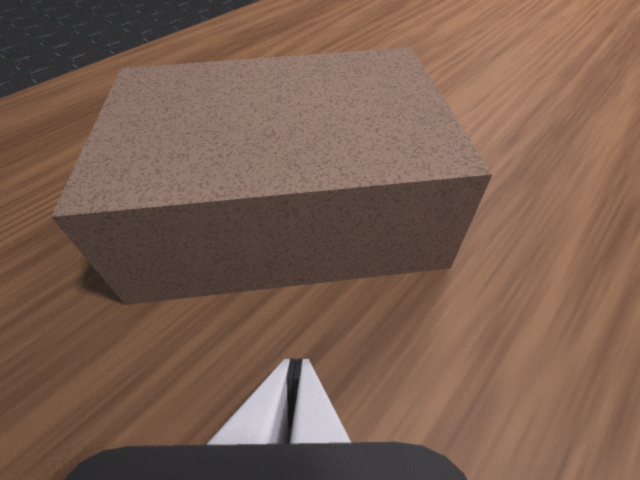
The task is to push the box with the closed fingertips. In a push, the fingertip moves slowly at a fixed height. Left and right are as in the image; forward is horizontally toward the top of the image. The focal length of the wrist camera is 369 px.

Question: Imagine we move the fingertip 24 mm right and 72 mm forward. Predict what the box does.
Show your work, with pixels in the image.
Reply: The push goes from [296, 381] to [352, 231].
In the image, it goes mostly up.
The center of mass is at [280, 165]. Projected to the push's height, it's at [283, 191].
The push's line passes right of the center of mass.
Pushing up, right of the center of mass, turns it counterclockwise.
Answer: It slides, and turns counterclockwise by about 15° (seen from above).

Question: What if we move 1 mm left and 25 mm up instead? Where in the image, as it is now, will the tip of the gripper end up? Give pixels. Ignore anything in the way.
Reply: [287, 354]

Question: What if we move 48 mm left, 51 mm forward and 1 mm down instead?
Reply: [195, 268]

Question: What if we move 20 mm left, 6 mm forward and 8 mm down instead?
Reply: [247, 374]
